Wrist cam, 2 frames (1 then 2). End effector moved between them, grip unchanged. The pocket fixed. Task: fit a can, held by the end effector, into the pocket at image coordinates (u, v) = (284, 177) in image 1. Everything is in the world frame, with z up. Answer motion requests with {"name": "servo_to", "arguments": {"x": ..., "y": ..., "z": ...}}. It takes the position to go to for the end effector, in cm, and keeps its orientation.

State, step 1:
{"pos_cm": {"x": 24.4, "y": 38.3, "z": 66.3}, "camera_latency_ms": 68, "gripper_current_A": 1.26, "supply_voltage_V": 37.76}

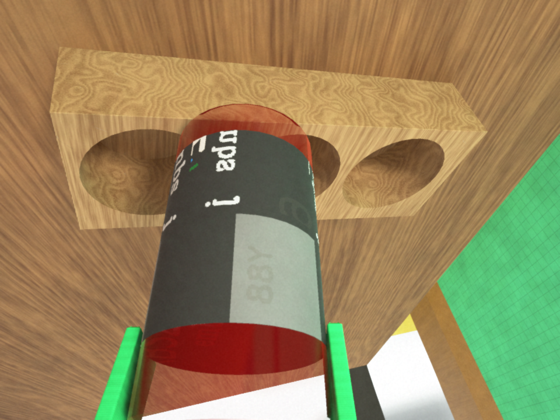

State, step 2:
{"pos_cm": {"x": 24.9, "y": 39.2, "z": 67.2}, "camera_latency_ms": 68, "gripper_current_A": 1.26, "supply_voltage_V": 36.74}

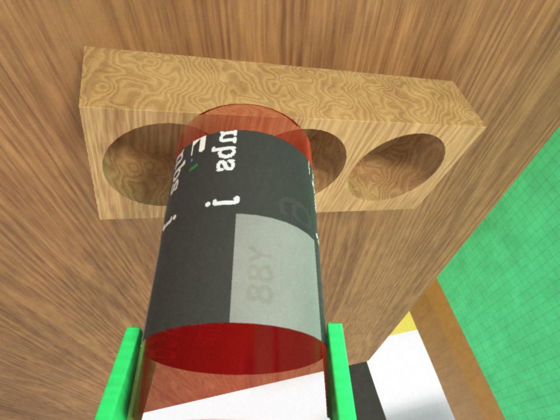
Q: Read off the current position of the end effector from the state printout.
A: {"x": 24.9, "y": 39.2, "z": 67.2}
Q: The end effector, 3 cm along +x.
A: {"name": "servo_to", "arguments": {"x": 27.9, "y": 39.2, "z": 67.2}}
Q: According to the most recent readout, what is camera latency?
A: 68 ms
